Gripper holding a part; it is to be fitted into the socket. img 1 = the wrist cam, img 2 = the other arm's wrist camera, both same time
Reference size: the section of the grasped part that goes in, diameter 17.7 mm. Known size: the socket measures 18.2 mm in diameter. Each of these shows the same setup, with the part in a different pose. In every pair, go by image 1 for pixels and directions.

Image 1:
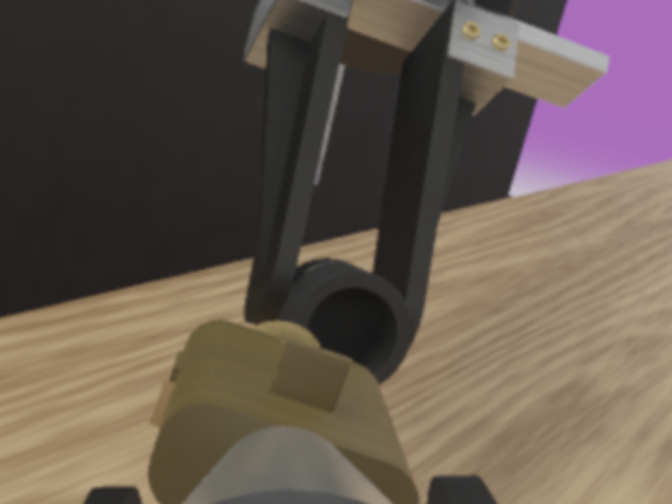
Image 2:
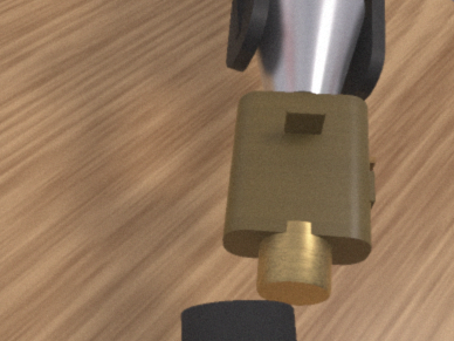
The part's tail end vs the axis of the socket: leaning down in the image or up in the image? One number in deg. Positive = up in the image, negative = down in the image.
-4.3
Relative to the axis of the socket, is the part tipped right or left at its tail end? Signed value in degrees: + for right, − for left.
-10.0
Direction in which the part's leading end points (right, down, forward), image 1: [0.05, -0.21, 0.98]

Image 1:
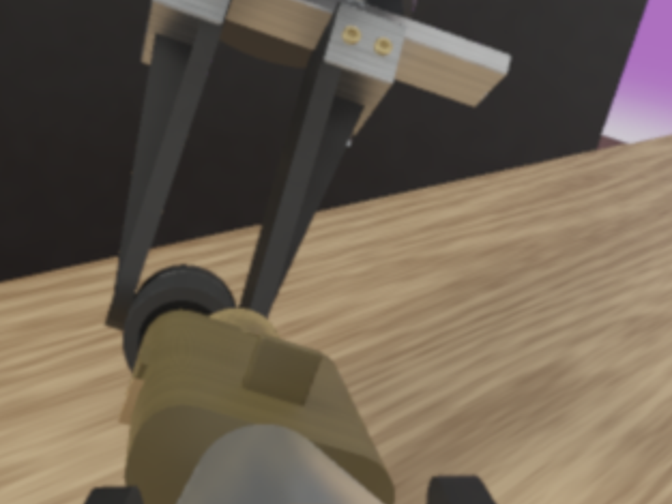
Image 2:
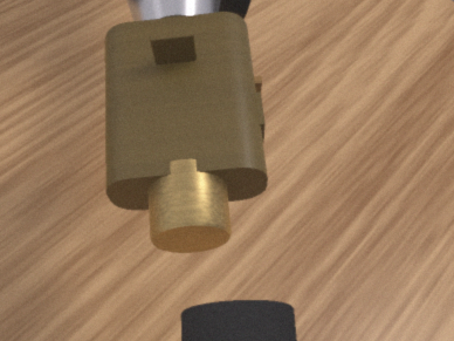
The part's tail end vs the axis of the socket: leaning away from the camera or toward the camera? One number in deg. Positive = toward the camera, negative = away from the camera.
-2.8
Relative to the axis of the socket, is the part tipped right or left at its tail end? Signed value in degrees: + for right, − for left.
1.8
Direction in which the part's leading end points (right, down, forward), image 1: [-0.05, -0.25, 0.97]
